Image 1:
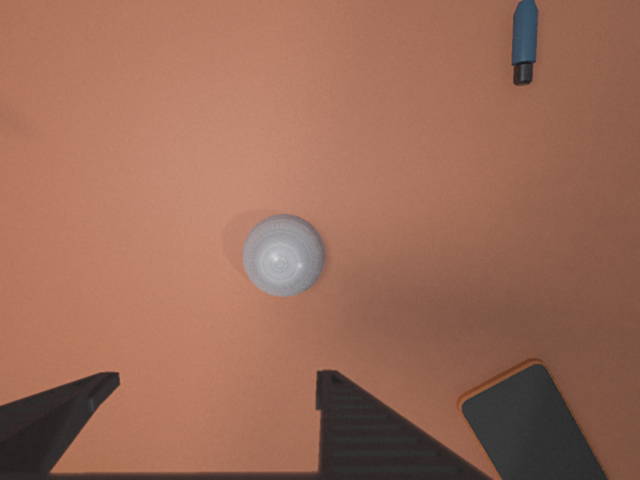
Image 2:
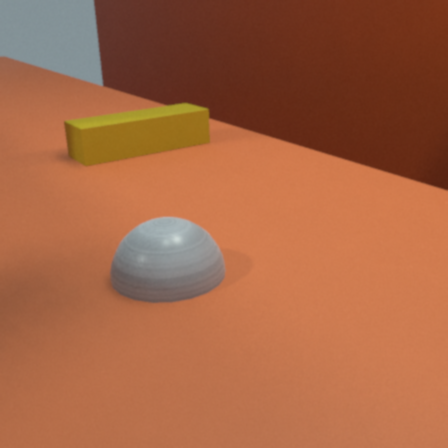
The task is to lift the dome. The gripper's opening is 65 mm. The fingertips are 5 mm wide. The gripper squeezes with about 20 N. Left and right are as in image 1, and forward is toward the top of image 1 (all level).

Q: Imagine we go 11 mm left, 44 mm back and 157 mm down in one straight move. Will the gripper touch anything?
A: No.
